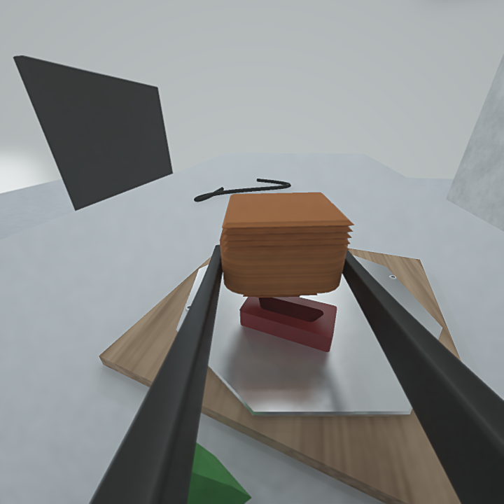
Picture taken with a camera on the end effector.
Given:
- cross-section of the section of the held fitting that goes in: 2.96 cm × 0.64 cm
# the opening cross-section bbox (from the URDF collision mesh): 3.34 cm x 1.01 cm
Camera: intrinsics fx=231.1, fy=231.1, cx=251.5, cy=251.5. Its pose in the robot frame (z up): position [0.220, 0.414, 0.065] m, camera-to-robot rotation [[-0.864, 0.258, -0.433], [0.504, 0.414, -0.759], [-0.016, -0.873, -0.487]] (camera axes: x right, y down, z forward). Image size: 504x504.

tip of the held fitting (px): (277, 293)
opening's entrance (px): (288, 308)
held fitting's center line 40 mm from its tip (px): (280, 219)
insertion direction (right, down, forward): [0.02, 0.87, 0.49]
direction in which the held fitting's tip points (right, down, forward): [0.02, 0.87, 0.49]
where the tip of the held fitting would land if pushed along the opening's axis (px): (277, 300)
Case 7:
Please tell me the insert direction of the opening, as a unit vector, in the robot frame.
[0.00, 0.00, -1.00]
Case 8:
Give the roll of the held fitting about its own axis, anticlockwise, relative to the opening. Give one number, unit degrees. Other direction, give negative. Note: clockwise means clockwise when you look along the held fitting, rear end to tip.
23
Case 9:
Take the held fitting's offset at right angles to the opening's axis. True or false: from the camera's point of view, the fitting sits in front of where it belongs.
False
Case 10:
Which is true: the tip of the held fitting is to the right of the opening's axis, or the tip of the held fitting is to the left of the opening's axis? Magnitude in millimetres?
left, 5.8 mm
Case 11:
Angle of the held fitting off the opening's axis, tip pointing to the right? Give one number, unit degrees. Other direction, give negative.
0
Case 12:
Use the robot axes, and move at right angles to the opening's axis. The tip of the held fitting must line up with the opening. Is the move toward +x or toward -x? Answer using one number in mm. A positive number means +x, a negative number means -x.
-1.3
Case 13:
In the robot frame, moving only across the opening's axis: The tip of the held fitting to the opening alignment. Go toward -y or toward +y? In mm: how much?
+y, 7.5 mm
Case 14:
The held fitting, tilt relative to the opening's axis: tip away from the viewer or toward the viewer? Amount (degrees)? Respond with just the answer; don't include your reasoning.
0°
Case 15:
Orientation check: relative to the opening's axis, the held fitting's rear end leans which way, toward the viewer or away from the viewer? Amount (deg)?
0°
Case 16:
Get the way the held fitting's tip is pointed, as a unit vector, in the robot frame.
[-0.01, 0.00, -1.00]
